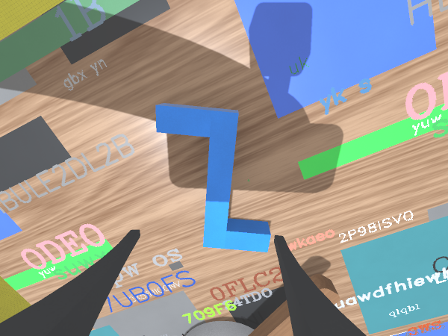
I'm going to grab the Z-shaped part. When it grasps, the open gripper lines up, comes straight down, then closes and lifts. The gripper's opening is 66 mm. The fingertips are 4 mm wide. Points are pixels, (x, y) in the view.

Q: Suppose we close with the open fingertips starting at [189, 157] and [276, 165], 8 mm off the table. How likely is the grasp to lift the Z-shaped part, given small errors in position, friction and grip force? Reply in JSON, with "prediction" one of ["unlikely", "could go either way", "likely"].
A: {"prediction": "likely"}
